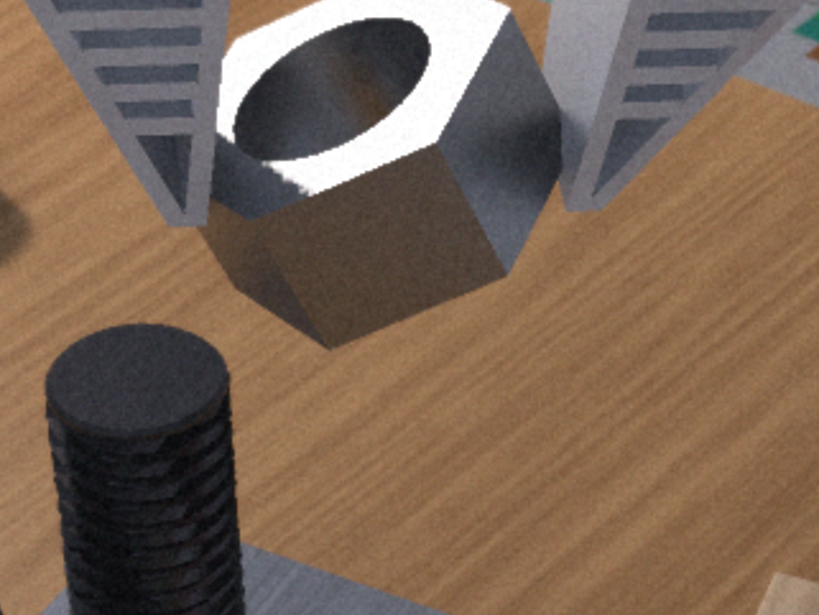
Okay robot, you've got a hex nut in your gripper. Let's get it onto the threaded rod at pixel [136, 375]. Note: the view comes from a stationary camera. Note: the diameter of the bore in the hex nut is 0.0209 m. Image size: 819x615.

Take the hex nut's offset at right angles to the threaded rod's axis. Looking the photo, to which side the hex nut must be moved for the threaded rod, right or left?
Left

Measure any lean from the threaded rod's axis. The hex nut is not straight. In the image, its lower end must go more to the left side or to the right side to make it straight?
left

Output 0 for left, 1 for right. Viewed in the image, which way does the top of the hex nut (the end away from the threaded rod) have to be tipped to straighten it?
1

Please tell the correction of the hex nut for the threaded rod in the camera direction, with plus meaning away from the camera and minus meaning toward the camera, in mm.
+3.6 mm

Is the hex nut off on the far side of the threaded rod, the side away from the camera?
No
